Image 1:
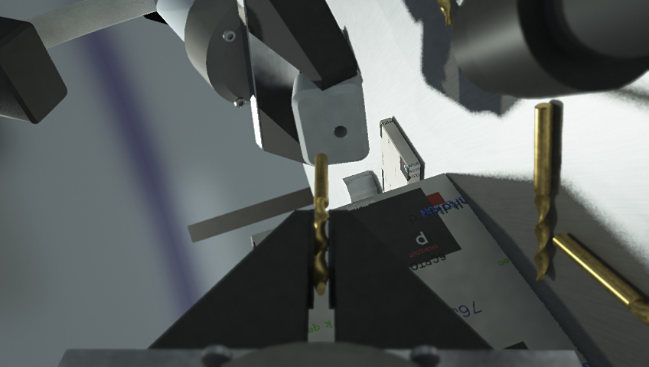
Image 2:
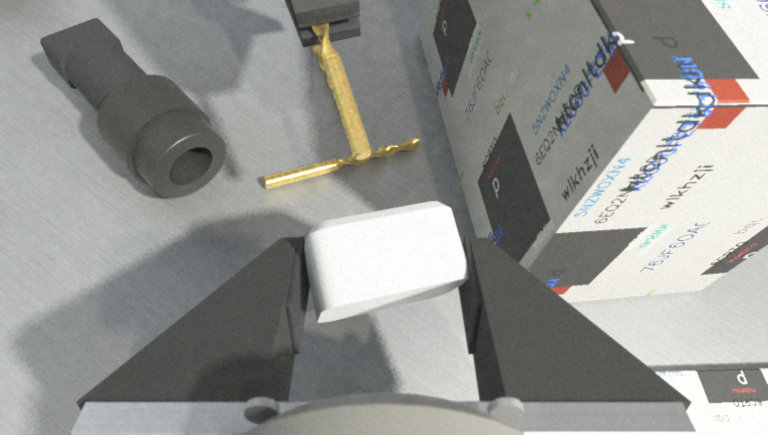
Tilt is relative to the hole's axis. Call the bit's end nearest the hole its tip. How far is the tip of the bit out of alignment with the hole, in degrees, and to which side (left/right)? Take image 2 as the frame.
4 degrees, right

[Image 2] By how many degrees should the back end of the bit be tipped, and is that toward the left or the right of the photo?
4°, toward the right.

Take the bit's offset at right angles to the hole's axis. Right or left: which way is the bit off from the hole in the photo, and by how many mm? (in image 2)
Right, 1 mm

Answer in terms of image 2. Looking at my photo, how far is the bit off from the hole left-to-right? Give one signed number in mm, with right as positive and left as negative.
+1 mm

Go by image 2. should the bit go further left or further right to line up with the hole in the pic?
further left

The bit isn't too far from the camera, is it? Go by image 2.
No, it isn't.

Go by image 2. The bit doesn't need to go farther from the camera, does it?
Yes, it does.
